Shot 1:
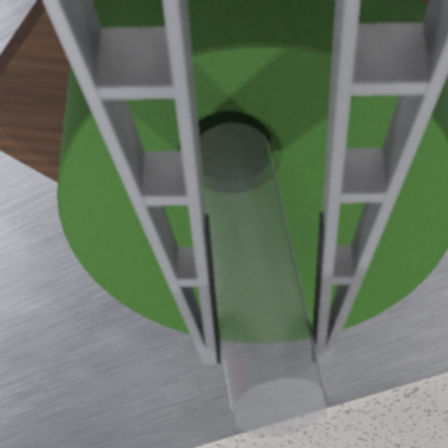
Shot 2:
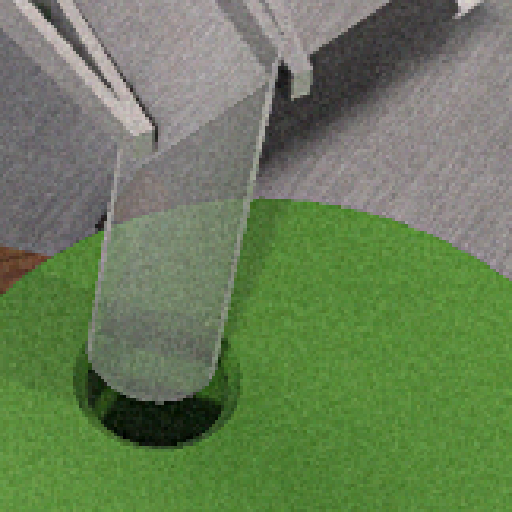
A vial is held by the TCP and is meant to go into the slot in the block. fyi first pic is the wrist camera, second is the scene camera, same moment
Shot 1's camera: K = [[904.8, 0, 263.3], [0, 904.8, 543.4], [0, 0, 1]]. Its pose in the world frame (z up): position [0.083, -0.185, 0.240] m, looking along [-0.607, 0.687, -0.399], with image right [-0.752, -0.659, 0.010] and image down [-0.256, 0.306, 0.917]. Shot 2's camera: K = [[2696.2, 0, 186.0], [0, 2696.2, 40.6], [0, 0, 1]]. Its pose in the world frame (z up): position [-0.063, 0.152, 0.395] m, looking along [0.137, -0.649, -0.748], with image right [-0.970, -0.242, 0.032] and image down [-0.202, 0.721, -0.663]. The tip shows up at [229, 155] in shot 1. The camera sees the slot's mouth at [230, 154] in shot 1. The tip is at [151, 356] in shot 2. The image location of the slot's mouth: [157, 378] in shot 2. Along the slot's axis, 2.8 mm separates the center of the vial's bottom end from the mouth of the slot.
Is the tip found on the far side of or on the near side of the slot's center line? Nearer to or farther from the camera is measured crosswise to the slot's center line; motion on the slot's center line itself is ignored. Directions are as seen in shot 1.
near side
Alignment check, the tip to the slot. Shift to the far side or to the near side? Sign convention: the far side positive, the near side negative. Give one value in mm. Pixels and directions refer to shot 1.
2.1
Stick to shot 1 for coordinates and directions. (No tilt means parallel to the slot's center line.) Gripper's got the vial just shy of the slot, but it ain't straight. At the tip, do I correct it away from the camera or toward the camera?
Toward
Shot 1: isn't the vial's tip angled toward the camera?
no
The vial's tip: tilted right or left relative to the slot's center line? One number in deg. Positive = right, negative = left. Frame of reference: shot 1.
-8.2
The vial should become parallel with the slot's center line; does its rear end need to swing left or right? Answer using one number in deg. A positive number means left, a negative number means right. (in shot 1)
8.2
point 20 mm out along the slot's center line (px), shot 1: [229, 220]
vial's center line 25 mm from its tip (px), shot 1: [245, 234]
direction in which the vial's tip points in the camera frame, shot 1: [-0.15, -0.88, 0.45]
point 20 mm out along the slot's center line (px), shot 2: [161, 296]
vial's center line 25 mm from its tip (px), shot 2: [173, 234]
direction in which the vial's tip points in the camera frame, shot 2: [-0.13, 0.74, 0.65]
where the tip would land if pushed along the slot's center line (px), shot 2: [151, 367]
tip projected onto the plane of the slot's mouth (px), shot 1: [229, 146]
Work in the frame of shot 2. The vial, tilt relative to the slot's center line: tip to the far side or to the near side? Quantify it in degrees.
7.3° to the near side
